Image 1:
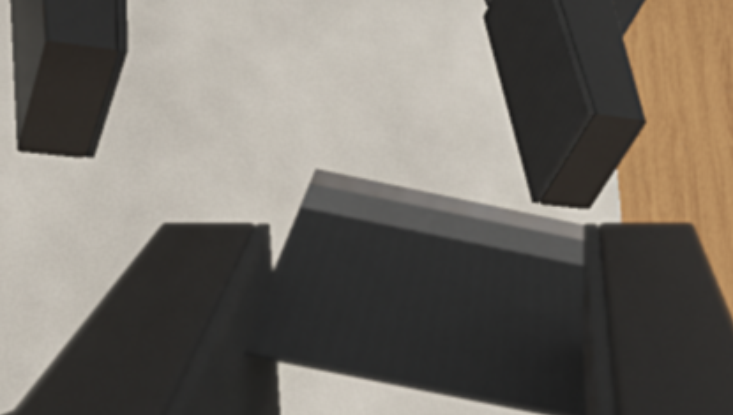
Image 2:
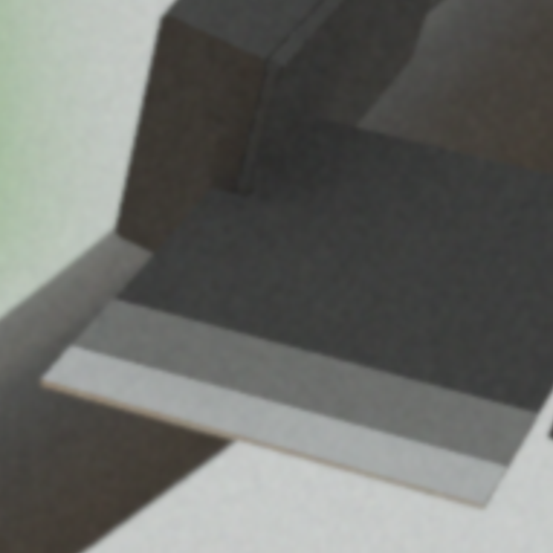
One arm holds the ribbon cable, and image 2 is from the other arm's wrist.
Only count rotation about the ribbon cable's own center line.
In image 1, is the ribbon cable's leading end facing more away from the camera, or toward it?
Away
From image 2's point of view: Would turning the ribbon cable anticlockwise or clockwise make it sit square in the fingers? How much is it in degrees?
Clockwise, 13 deg
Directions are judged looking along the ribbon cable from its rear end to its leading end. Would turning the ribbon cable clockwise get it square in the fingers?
No
